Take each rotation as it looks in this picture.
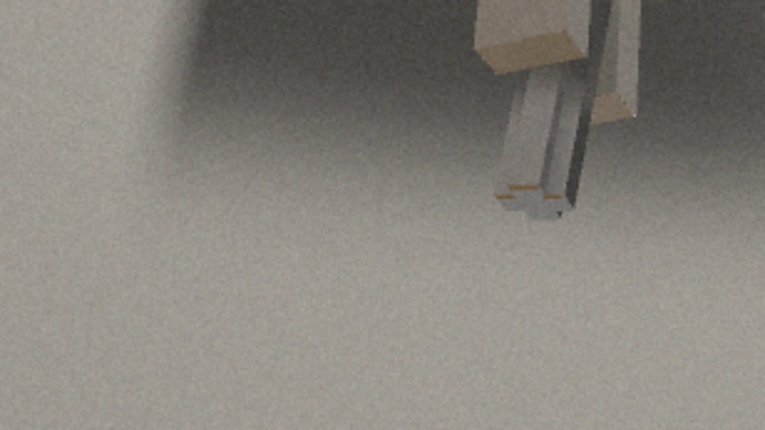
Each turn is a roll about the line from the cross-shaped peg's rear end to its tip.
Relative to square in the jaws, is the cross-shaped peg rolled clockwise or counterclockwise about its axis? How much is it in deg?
clockwise, 7°

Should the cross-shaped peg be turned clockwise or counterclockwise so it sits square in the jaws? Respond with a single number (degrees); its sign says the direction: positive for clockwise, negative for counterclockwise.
-7
